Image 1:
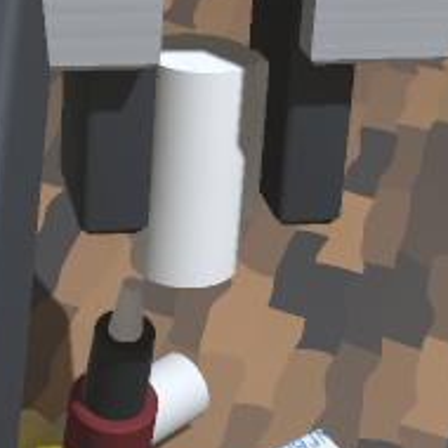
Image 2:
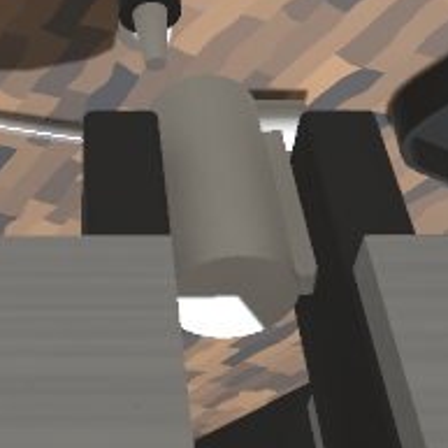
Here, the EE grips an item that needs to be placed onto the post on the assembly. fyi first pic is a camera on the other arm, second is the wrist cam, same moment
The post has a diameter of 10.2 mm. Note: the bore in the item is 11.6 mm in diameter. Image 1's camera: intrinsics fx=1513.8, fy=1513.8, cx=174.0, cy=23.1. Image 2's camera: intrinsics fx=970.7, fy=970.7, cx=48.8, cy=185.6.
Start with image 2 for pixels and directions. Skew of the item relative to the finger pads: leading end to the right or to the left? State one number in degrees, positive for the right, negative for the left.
-1
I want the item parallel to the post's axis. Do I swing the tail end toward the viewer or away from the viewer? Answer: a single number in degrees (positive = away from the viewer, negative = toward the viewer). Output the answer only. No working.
14
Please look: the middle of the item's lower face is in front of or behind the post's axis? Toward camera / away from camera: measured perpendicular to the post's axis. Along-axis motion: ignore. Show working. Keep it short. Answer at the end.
Image 2: leading end at (200, 116), post at (155, 64)
Image 1: leading end at (183, 263), post at (132, 283)
Let g be the gap along the axis, d the offset away from image 2's camera, and s the offset to the right in image 2
s ≈ 5.3 mm
In image 2 it looks 7.9 mm out along the axis: 0.79 g + 0.61 d - 0.01 s = 7.9
In image 1 it looks 4.0 mm out along the axis: 0.75 g - 0.6 d + 0.29 s = 4.0
Solving: g = 6.7 mm, d = 4.3 mm
So: Behind
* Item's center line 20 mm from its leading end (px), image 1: (192, 135)
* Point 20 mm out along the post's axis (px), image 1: (149, 176)
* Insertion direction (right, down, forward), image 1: [-0.13, 0.84, 0.53]
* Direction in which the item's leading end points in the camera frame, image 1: [-0.06, 0.94, 0.33]
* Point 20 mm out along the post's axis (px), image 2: (169, 186)
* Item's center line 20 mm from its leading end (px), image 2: (218, 221)
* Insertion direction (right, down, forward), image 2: [-0.03, -0.86, 0.52]
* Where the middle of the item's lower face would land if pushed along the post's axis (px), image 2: (195, 77)
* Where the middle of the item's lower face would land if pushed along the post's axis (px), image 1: (176, 298)
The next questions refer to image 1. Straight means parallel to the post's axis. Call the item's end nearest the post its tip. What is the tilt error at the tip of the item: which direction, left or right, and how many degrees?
Right, 5°
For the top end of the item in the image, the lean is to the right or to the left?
left
